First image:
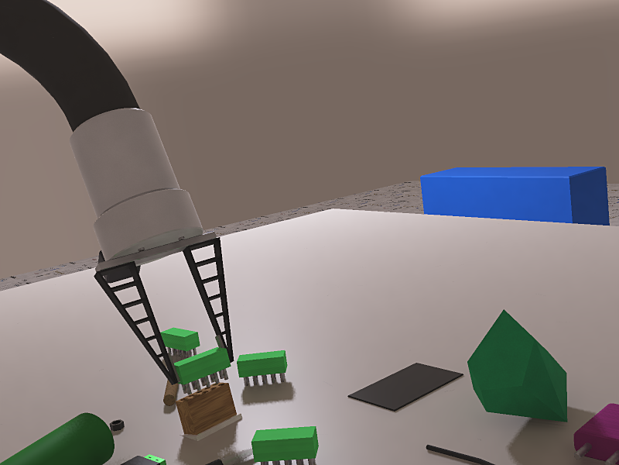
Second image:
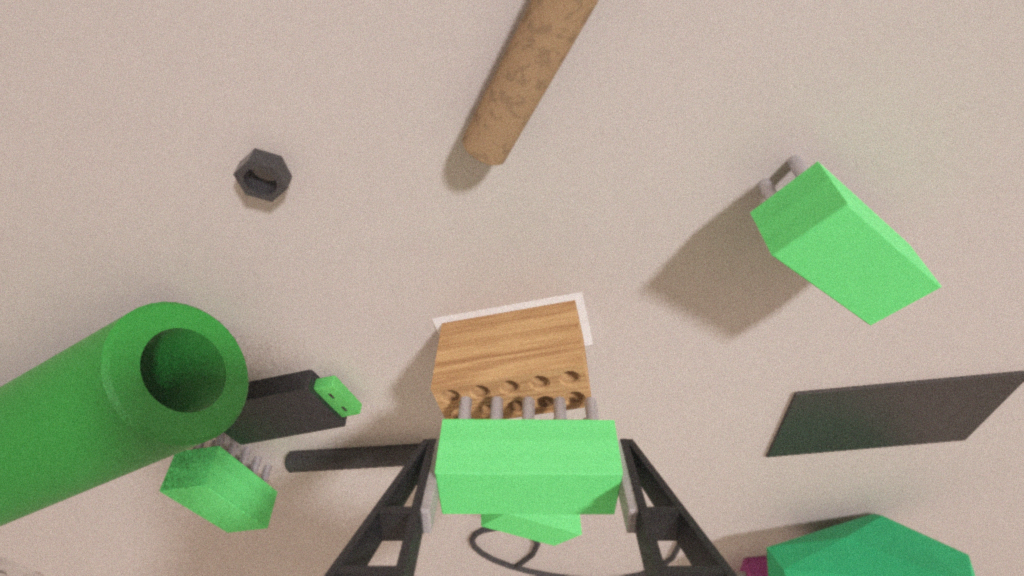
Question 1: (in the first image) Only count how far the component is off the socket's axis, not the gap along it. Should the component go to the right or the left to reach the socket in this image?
The left
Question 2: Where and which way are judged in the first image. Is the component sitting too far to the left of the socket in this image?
No
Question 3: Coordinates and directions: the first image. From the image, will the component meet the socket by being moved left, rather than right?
Yes
